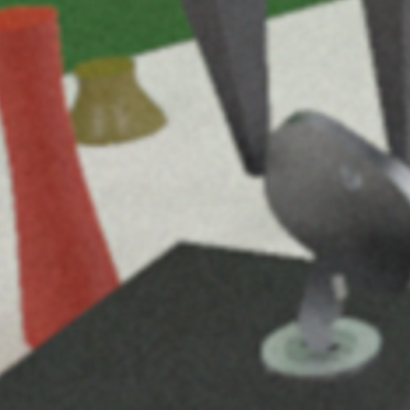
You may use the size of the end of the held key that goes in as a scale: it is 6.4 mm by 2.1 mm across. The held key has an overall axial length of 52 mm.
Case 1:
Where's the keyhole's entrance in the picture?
(320,345)

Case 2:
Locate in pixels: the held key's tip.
(314,343)

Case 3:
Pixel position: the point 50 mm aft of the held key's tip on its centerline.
(359,156)

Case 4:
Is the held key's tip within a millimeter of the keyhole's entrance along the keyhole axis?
yes

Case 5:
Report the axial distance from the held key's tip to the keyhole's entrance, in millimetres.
0.9 mm

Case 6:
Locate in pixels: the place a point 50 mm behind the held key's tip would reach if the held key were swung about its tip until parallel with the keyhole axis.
(278,52)

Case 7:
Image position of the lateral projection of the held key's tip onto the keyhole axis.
(320,340)

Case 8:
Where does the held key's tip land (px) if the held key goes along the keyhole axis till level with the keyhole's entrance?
(315,348)

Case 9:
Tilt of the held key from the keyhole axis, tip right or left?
left

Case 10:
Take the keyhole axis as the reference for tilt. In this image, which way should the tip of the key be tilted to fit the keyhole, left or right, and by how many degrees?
Right, 11 degrees

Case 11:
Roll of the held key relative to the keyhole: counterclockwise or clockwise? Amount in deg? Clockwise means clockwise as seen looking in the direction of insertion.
Can't tell exactly from this view: somewhere between 38° clockwise and 5° counterclockwise. I'd look again from closer, or from another side.

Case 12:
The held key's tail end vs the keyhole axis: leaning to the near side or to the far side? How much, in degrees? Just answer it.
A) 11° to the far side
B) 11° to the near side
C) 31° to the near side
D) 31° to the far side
C

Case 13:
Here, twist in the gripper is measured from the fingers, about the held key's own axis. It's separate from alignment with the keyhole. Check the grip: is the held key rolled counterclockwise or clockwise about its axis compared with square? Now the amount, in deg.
Hard to tell from this view: somewhere between 33° clockwise and 10° counterclockwise. A closer look or another angle would help.
